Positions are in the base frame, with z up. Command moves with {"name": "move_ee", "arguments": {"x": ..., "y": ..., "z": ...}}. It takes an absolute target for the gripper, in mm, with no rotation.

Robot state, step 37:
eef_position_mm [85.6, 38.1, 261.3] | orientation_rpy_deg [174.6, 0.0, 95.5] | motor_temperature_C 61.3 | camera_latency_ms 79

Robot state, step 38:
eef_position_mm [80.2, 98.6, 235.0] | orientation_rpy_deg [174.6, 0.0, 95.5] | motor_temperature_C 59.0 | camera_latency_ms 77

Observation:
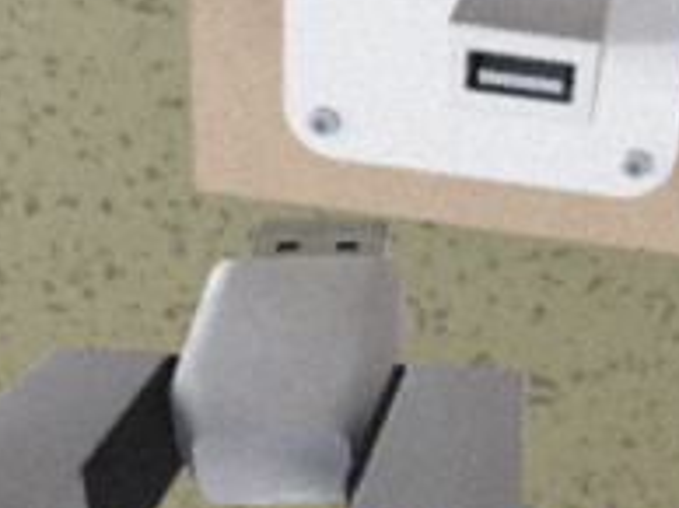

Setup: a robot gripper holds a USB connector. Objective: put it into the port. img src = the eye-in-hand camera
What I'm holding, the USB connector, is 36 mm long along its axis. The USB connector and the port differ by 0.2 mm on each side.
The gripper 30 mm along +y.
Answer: {"name": "move_ee", "arguments": {"x": 80.2, "y": 128.6, "z": 235.0}}
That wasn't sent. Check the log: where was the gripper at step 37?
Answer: [85.6, 38.1, 261.3]
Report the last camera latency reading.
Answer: 77 ms
